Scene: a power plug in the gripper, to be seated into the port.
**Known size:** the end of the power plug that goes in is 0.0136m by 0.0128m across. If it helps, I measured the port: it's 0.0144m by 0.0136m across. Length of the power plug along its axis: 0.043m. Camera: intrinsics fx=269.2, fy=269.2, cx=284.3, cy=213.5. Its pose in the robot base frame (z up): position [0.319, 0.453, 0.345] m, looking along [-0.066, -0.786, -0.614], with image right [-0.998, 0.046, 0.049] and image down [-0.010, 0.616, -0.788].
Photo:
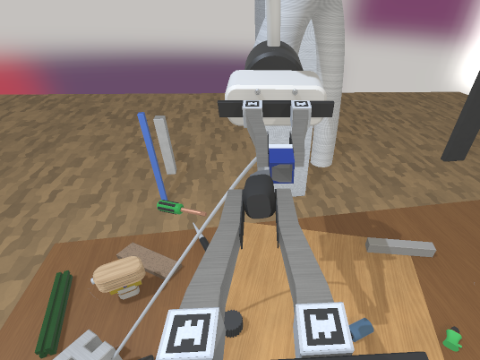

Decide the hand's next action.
Tilt the power plug's back end 18.8° to the far side, pivoting on its tip. Twist it 7.2° clockwise, as seen from its back end. Shift the power plug 13.6 mm right. Then slide it straight in.
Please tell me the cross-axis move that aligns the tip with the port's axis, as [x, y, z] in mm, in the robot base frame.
[-13.6, -0.2, 0.4]
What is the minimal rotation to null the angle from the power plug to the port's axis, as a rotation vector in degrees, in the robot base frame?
[-19, 0, 1]
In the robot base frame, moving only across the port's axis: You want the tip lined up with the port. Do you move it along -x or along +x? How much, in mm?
-x, 13.6 mm
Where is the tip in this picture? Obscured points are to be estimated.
(261, 180)
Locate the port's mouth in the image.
(281, 173)
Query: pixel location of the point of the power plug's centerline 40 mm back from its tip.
(259, 204)
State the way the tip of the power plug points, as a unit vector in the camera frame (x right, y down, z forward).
[-0.05, -0.42, 0.91]
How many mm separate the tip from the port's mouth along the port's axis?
7.9 mm
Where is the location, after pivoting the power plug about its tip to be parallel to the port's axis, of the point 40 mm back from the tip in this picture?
(260, 225)
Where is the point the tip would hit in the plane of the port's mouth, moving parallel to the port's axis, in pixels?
(261, 173)
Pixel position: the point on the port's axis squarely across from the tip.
(282, 180)
